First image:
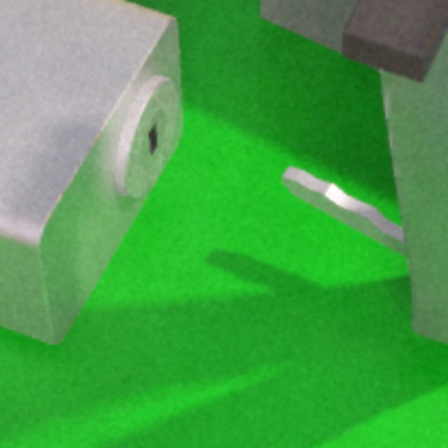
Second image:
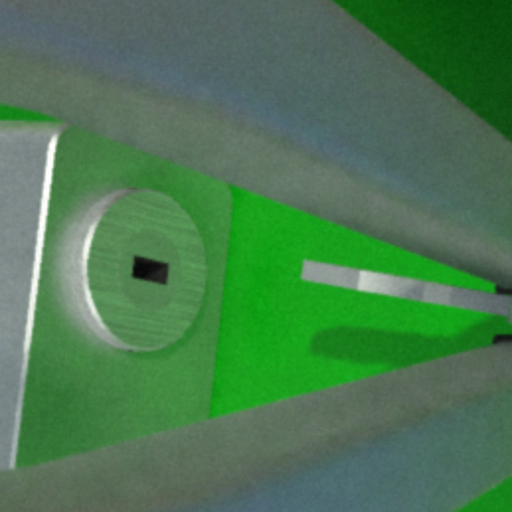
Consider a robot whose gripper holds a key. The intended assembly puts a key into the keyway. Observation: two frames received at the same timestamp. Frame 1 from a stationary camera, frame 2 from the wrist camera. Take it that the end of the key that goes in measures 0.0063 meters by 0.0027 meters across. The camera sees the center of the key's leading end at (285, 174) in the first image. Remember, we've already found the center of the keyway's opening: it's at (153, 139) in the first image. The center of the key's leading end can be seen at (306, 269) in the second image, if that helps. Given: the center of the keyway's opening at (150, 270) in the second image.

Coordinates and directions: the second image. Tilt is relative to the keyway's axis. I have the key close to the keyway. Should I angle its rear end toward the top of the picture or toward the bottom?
Top
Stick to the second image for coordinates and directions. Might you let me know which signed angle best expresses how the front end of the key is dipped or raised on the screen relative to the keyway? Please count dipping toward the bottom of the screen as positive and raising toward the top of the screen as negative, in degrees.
-7°
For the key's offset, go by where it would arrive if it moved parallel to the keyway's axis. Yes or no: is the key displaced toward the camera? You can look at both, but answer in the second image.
Yes
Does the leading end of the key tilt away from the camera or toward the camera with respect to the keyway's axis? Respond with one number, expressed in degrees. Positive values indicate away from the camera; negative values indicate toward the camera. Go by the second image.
-7
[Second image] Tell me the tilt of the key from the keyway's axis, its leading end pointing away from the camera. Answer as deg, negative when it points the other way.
-7
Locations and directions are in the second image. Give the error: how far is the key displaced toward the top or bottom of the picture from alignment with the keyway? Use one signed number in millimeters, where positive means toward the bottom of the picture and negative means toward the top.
-1 mm
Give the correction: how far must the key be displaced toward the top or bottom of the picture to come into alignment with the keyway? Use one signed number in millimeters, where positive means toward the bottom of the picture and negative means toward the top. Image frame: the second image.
+1 mm
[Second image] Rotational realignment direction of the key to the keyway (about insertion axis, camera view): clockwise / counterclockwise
clockwise
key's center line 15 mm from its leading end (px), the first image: (353, 211)
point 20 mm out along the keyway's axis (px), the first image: (248, 172)
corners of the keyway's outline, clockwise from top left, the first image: (155, 121), (157, 145), (150, 157), (148, 133)
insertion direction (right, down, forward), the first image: [-0.93, -0.34, 0.14]
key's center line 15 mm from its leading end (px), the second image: (407, 287)
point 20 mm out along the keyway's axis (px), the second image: (269, 275)
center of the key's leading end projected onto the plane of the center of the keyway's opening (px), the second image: (140, 262)
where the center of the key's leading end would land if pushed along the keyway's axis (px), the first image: (154, 129)
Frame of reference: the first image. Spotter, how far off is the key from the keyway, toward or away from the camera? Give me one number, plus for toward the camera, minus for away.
+1 mm
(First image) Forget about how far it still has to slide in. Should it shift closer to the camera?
No
